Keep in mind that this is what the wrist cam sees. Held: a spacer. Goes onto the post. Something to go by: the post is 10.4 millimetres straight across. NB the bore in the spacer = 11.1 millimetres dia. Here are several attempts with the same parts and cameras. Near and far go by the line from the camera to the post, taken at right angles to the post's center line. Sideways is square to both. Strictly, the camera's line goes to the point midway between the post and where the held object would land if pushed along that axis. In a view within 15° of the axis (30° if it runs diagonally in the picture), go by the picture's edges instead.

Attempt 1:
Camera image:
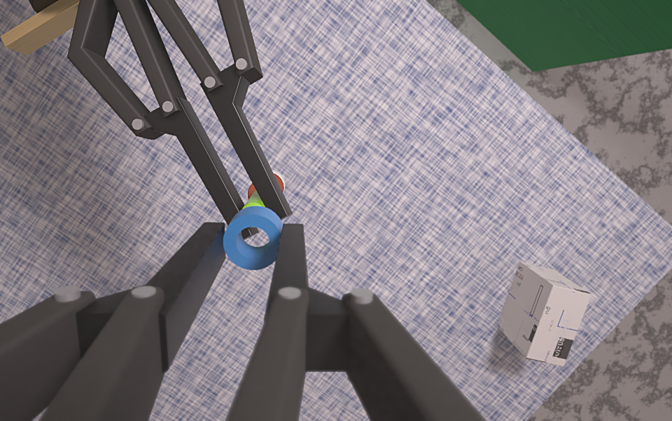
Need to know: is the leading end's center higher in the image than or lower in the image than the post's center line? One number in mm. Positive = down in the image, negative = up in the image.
0.8
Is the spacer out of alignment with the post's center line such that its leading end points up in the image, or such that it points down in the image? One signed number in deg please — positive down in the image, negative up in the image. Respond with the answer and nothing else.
-2
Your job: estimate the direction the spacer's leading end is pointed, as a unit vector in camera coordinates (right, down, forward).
[-0.05, -0.25, 0.97]

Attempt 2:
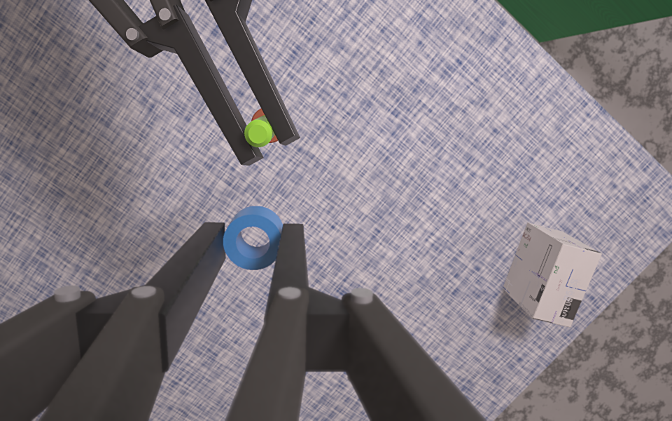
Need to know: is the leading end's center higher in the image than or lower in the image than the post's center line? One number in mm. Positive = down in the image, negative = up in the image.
33.3
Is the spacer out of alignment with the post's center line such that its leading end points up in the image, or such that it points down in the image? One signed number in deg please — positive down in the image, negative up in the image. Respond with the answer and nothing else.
0
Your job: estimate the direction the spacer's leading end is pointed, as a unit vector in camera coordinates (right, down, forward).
[-0.05, -0.25, 0.97]

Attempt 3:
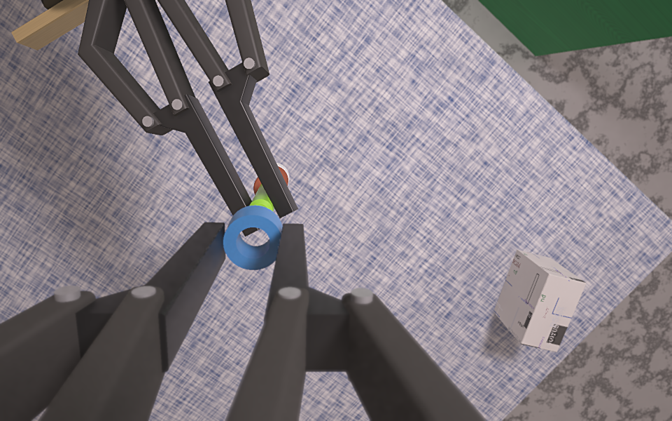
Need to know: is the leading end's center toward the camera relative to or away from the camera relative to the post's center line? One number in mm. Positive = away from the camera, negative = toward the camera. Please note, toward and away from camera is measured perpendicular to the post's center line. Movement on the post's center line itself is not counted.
-1.1
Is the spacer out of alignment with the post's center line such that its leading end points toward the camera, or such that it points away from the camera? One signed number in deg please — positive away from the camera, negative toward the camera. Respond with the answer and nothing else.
-1
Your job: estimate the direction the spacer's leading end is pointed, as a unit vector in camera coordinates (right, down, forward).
[-0.10, -0.28, 0.96]

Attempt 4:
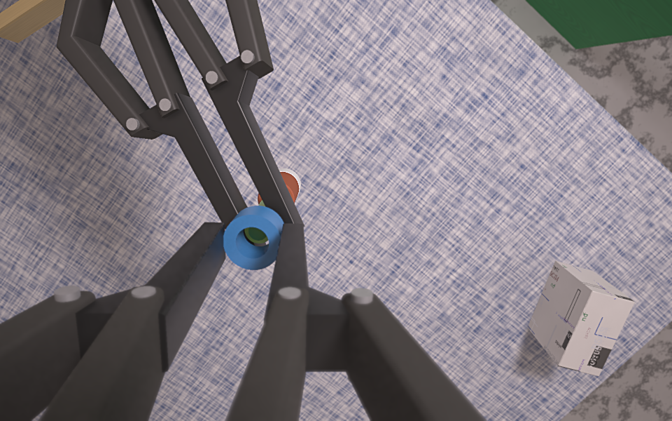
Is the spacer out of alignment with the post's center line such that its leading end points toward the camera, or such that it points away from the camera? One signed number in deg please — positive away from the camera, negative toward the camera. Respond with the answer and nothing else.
0
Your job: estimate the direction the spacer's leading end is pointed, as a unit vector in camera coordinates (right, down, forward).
[0.01, -0.26, 0.97]
